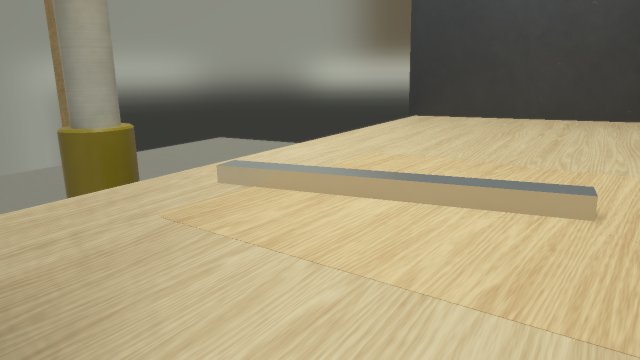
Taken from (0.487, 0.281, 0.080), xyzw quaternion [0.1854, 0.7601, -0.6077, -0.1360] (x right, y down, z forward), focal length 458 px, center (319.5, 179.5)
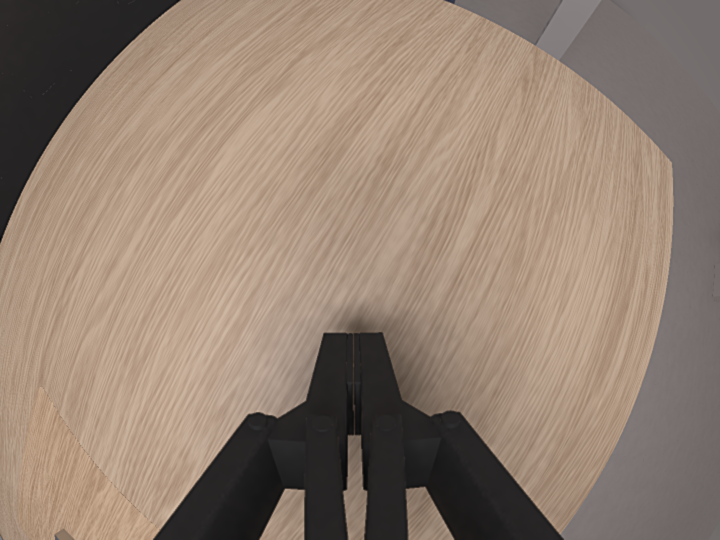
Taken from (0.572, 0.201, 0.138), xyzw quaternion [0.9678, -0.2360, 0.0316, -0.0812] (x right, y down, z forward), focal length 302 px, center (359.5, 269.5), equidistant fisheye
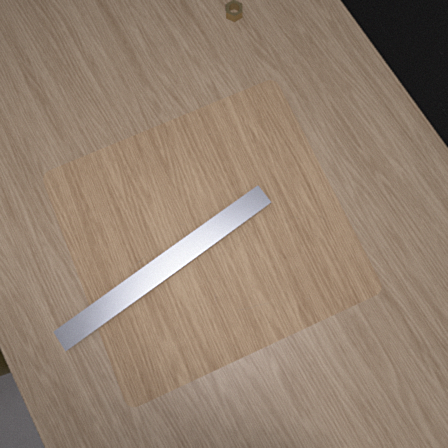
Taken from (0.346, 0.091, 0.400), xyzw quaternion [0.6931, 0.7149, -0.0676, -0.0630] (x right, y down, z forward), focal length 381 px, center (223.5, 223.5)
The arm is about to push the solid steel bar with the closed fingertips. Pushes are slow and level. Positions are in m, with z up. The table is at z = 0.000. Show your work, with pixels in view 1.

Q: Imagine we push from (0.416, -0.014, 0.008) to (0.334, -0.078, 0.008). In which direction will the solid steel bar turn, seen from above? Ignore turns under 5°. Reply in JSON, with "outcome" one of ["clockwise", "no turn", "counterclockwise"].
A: Center of mass: (378, 184)
Path: (218, 187) to (293, 160)
Looking along the push, its line passes 0.095 m left of the center of mass.
Pushing on the left turns it clockwise.
Answer: {"outcome": "clockwise"}
